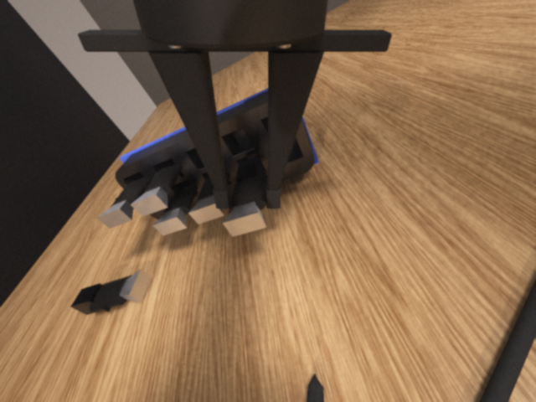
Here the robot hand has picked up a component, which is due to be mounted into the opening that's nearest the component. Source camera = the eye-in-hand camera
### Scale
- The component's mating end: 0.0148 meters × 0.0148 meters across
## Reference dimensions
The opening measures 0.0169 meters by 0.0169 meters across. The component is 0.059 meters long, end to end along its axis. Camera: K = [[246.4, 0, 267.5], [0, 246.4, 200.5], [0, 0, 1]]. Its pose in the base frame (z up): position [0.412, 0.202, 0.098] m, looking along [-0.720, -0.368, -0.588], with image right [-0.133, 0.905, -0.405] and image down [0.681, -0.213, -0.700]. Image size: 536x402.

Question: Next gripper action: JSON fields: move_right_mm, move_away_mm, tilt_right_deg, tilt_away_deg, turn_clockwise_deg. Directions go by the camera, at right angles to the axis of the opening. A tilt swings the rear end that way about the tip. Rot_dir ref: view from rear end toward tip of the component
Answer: {"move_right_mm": -1.4, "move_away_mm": 4.9, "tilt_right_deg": 1, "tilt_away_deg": 1, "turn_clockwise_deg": -1}

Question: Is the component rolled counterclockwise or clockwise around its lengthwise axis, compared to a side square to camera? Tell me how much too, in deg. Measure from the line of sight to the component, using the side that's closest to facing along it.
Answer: counterclockwise, 32 deg

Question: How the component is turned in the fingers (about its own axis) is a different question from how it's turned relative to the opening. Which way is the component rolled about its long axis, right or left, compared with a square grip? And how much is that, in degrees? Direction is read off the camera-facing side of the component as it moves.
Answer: left, 23 deg

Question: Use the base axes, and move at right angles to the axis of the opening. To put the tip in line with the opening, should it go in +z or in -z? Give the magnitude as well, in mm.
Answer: -z, 3.4 mm

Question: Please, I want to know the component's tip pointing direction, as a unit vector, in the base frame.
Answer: [-0.99, -0.12, -0.02]

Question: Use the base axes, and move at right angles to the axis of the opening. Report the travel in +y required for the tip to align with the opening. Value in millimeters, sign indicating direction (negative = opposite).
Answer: -3.7
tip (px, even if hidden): (252, 167)
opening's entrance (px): (251, 166)
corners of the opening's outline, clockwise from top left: (236, 161), (256, 153), (265, 170), (246, 177)
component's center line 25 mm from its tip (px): (249, 188)
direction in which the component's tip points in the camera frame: [0.03, -0.64, 0.77]
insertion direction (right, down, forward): [0.01, -0.65, 0.76]
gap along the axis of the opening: 9.7 mm
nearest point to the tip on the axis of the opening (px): (250, 173)
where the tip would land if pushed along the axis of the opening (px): (253, 160)
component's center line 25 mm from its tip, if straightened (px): (250, 188)
